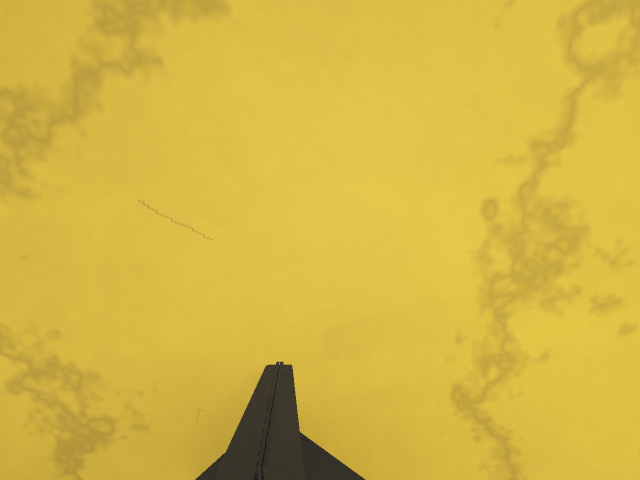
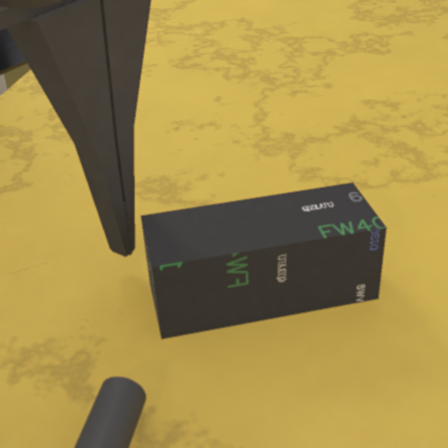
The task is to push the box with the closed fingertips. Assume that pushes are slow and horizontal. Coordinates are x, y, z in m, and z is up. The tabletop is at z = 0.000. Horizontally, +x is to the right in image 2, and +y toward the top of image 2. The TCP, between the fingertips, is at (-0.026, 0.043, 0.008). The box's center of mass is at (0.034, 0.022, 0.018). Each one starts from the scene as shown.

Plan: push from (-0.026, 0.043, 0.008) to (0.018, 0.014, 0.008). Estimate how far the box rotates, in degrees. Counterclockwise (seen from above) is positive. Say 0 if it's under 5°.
21

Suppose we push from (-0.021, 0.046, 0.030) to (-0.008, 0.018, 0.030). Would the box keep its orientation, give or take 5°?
No.

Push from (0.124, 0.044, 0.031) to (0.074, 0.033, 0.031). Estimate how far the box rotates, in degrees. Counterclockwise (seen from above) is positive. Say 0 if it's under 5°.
0

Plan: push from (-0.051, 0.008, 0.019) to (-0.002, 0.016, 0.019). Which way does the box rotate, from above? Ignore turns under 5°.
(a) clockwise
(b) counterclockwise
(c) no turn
c

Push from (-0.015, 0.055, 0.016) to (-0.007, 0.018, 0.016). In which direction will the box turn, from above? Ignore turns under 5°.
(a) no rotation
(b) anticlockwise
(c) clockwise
b

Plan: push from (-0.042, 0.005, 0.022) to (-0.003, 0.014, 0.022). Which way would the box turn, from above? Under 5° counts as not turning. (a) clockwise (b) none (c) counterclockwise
b

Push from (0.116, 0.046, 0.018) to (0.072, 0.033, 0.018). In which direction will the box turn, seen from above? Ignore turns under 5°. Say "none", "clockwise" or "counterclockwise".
none
